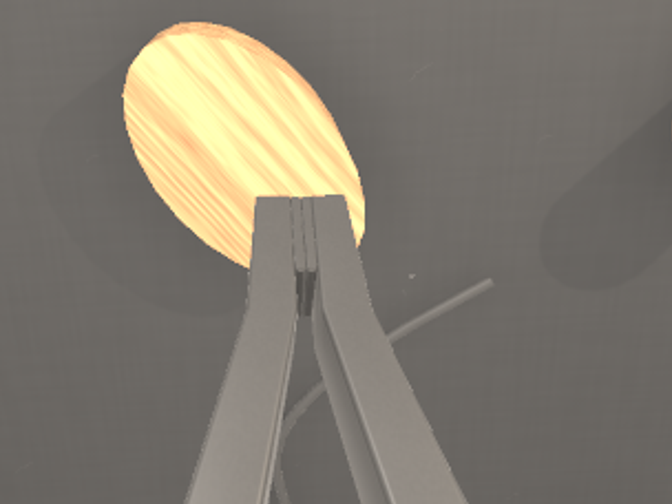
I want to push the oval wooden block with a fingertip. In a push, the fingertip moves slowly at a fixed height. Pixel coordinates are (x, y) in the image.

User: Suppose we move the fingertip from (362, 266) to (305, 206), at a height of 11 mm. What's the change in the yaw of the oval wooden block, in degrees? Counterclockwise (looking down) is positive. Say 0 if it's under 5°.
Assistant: 0
